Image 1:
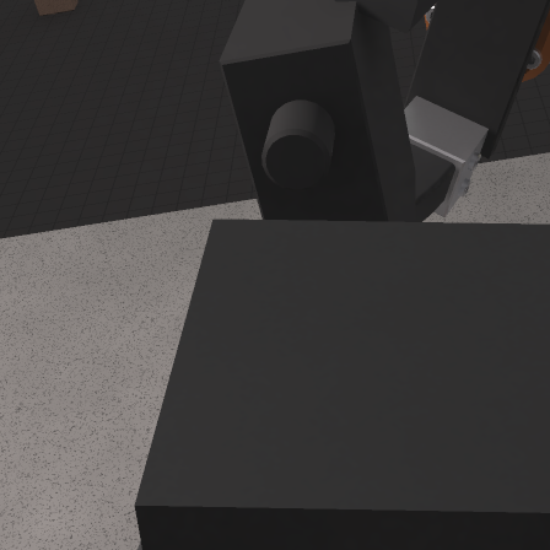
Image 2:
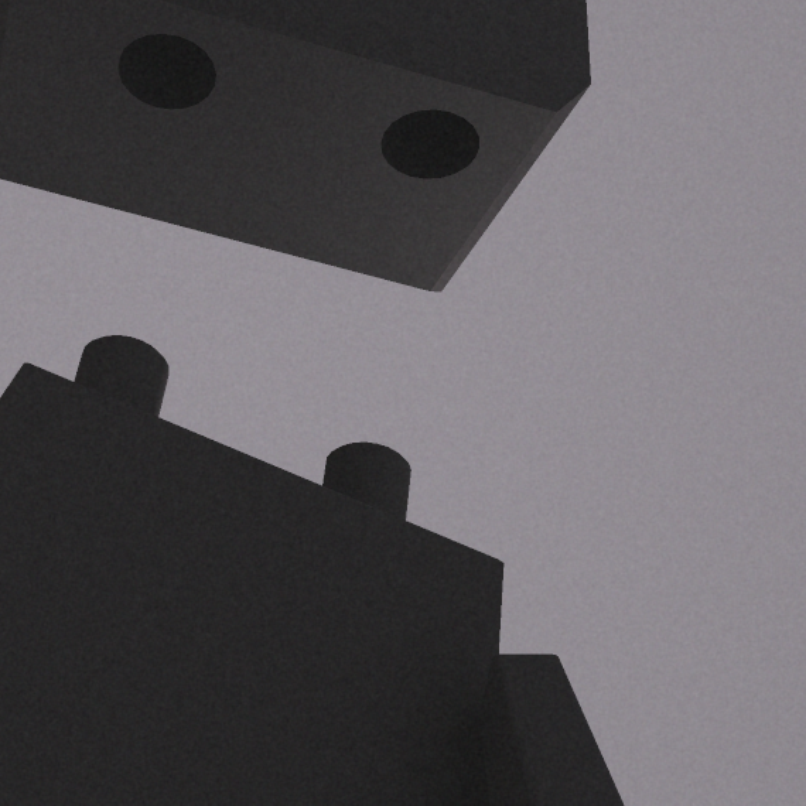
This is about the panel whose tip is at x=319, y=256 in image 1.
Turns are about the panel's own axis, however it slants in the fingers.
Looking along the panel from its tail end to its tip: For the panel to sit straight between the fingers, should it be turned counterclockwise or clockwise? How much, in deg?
counterclockwise, 25°

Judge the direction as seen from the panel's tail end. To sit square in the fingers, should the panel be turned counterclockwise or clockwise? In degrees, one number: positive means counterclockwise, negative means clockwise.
25

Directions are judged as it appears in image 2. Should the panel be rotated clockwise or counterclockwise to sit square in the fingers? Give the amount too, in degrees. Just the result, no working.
counterclockwise, 25°
